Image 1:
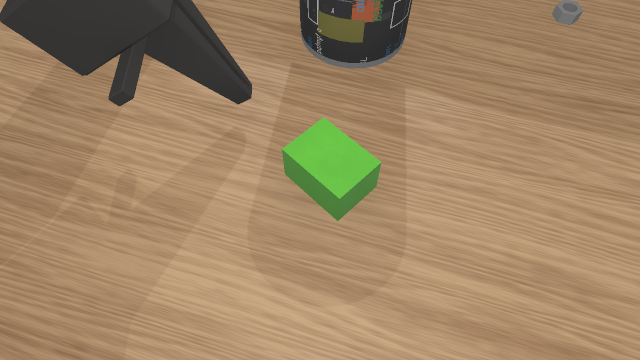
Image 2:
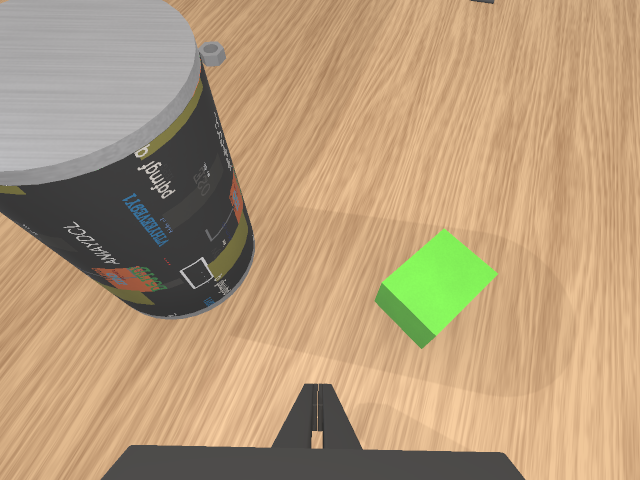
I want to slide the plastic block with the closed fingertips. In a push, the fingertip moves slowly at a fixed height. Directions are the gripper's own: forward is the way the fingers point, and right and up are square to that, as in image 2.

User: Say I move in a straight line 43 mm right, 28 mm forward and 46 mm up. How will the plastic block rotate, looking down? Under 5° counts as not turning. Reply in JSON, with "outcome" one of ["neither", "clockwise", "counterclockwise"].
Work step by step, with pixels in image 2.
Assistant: The push goes from [317, 395] to [411, 273].
In image 2, it goes mostly up.
The center of mass is at [432, 288].
The push's line passes left of the center of mass.
Pushing up, left of the center of mass, turns it clockwise.
Answer: {"outcome": "clockwise"}

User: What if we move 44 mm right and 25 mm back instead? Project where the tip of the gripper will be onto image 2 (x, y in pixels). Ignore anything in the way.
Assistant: [450, 433]
